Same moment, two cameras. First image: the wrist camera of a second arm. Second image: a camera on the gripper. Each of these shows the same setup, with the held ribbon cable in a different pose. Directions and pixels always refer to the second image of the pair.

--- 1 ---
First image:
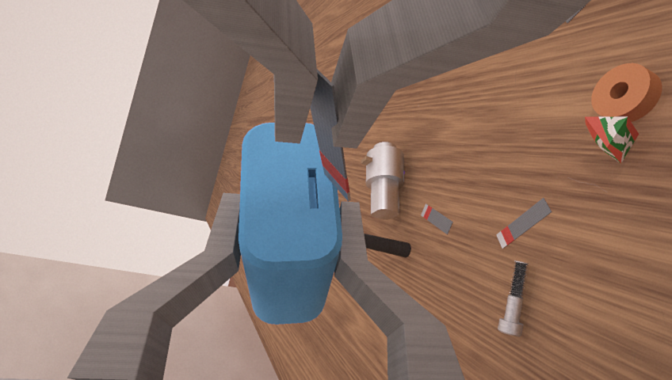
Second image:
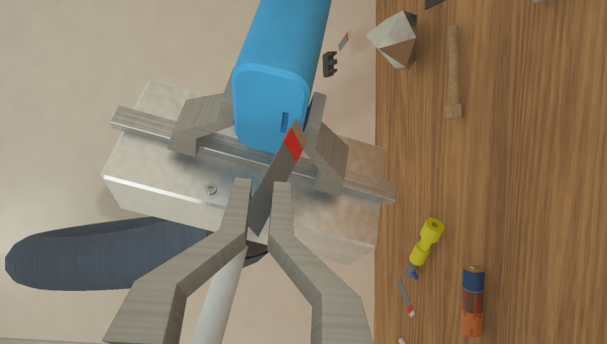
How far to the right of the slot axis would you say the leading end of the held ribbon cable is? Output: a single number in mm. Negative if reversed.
6.0
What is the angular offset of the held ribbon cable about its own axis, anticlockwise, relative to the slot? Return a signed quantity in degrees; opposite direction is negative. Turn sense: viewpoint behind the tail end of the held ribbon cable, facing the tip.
30.1
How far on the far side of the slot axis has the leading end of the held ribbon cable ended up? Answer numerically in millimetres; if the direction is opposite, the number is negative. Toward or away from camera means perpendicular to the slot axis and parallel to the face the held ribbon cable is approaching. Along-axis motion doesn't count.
0.1
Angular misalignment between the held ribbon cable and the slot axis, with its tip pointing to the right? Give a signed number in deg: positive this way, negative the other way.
12.0
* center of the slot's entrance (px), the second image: x=284, y=123

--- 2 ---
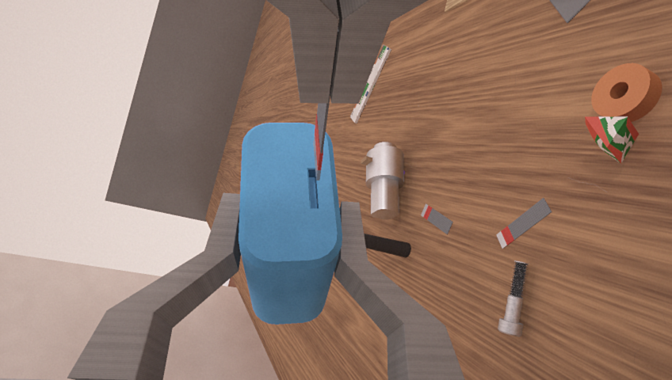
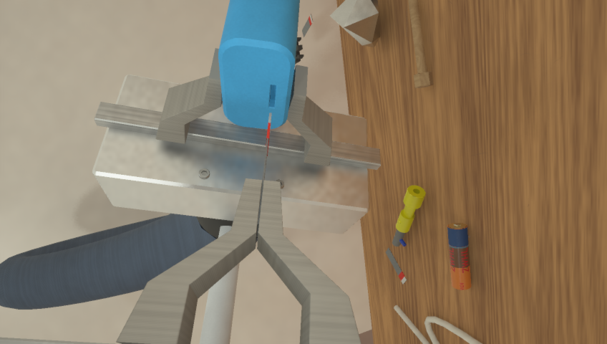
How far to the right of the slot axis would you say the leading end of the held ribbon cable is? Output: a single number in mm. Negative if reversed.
0.0
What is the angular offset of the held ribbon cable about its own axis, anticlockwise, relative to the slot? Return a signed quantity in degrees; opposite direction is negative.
0.0
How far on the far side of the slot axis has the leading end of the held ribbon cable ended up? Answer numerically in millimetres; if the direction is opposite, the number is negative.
0.0
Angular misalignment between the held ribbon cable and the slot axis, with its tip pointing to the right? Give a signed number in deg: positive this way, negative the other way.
0.0
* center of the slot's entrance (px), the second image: x=272, y=97

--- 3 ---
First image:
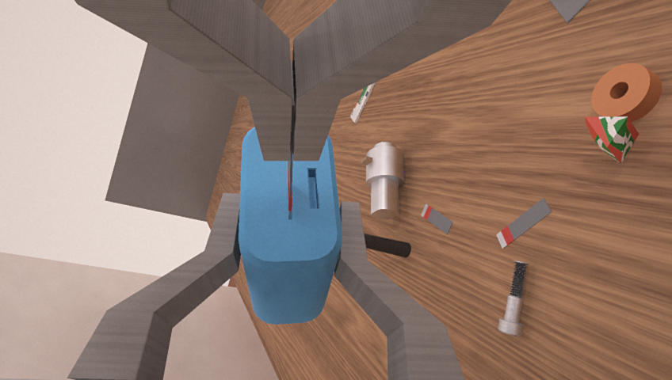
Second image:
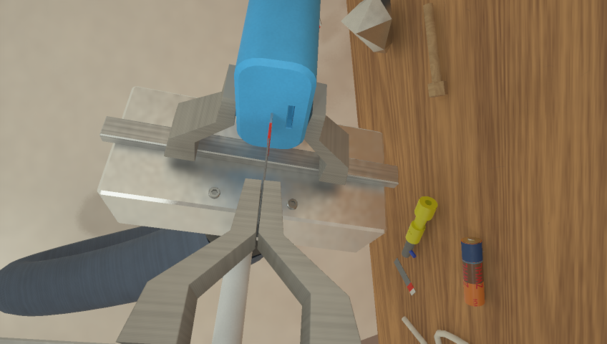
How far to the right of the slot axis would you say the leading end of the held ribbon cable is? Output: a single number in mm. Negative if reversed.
-6.1
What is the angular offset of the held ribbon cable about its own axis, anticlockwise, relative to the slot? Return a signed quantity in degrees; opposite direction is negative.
0.0
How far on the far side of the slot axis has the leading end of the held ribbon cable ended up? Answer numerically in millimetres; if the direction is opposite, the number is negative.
3.7
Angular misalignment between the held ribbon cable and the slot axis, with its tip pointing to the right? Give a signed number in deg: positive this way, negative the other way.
0.2
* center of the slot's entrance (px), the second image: x=290, y=117

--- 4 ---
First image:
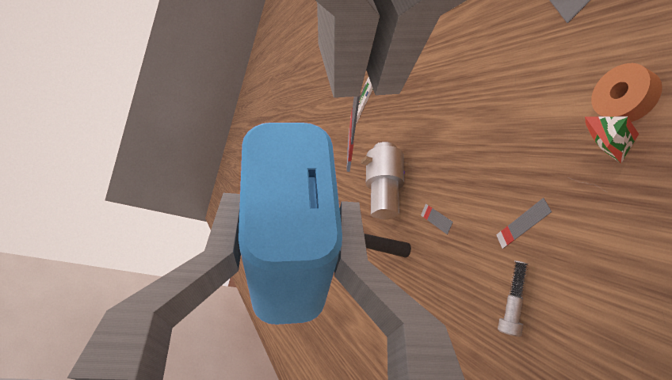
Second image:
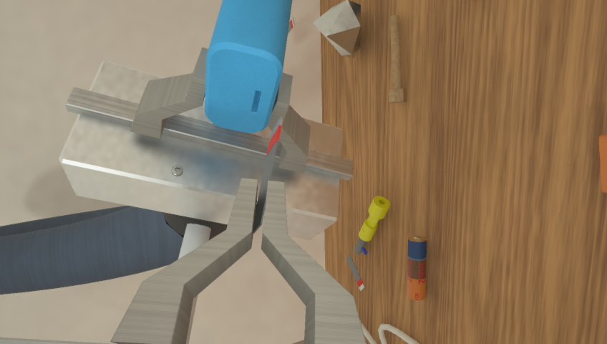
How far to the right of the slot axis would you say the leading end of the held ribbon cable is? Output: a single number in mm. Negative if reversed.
8.2
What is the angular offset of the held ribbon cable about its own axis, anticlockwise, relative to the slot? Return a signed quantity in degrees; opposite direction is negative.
-8.2
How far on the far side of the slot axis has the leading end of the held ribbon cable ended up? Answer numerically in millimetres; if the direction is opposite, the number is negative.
-2.6
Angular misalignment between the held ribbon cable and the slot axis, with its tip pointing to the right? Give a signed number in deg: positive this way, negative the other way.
3.0
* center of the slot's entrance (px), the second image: x=256, y=102

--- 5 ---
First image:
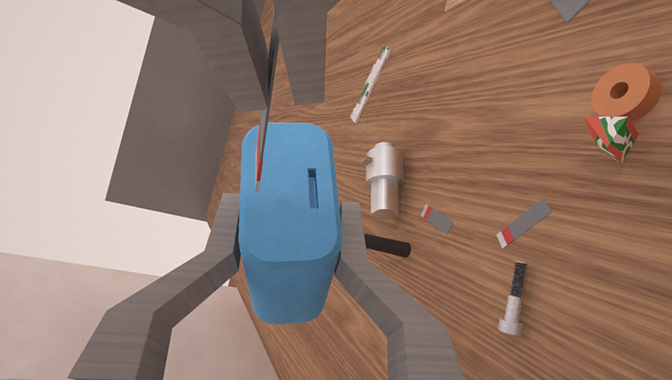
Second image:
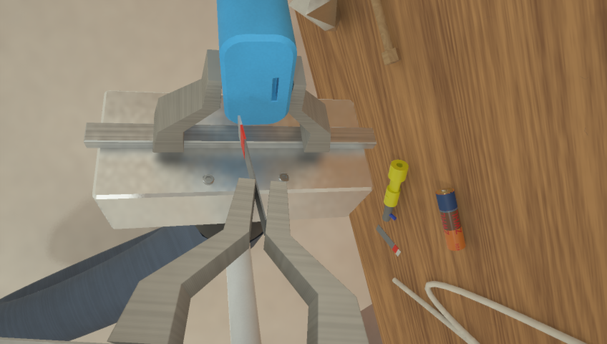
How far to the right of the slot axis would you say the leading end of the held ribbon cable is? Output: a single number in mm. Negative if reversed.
-13.5
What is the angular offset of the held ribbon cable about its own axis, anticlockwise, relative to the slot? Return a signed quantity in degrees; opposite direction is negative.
0.0
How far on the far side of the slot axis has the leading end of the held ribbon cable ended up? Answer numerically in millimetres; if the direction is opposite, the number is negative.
2.4
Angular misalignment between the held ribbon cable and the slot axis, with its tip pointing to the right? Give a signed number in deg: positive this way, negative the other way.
-7.8
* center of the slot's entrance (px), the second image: x=275, y=90
